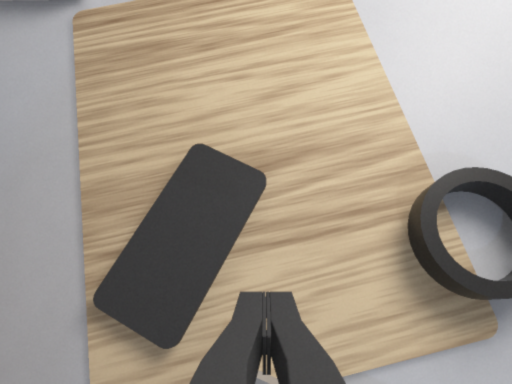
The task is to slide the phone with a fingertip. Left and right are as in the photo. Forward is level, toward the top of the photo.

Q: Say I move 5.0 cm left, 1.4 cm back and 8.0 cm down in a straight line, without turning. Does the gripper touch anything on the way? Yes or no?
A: No
